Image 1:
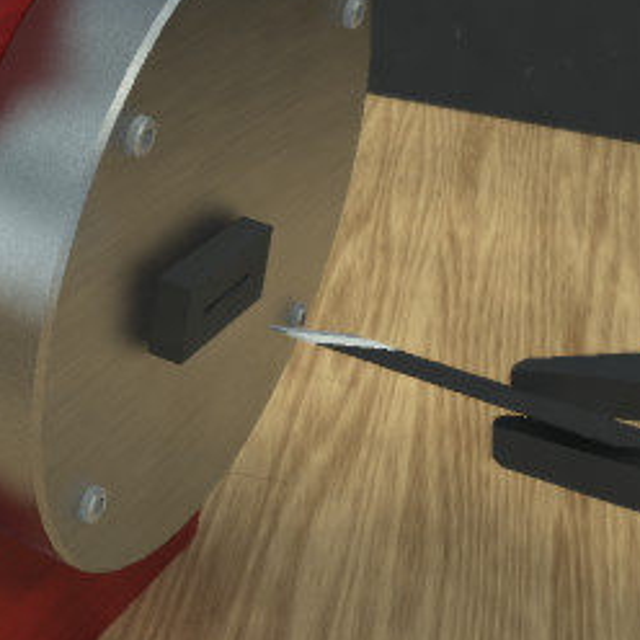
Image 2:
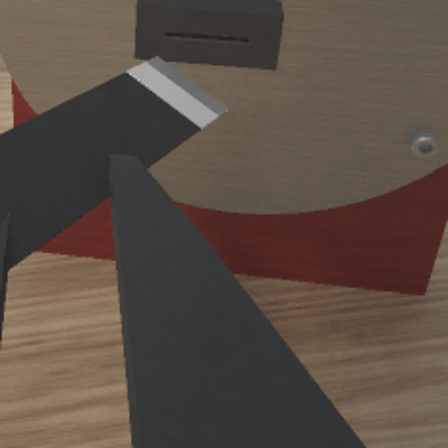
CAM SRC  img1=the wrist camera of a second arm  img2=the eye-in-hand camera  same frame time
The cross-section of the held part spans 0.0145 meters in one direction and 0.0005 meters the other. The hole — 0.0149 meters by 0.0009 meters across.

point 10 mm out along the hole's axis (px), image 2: x=207, y=72
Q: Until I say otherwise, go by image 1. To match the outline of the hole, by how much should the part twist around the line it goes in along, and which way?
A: Anticlockwise, 19°.
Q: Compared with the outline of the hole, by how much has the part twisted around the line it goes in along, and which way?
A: Clockwise, 19°.
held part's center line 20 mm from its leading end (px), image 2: x=128, y=120
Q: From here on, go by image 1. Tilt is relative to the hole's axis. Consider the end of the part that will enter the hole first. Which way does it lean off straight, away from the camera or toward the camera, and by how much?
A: Away from the camera, 32°
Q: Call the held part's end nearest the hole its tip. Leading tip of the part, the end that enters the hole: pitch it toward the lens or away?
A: Toward the lens
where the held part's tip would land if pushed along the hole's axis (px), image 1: x=220, y=298
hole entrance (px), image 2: x=207, y=38
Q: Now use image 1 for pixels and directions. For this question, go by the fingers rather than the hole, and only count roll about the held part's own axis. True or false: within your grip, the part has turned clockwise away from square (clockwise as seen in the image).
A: True
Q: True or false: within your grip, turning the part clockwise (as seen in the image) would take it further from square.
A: True
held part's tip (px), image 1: x=310, y=331
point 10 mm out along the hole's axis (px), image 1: x=294, y=317
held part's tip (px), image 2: x=191, y=82
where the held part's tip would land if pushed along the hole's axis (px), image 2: x=191, y=35
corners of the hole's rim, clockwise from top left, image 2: x=165, y=32, x=249, y=39, x=249, y=43, x=165, y=37
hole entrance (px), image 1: x=228, y=293
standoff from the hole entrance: 13.5 mm
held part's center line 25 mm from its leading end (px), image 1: x=441, y=374
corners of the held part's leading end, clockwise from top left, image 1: x=269, y=325, x=350, y=333, x=349, y=336, x=268, y=328
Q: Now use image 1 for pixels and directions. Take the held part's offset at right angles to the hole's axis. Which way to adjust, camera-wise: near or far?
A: Far.
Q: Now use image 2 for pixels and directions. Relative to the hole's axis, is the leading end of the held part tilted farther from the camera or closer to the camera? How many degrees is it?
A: 20° farther
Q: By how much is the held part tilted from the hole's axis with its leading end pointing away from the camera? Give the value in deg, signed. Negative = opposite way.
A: 20
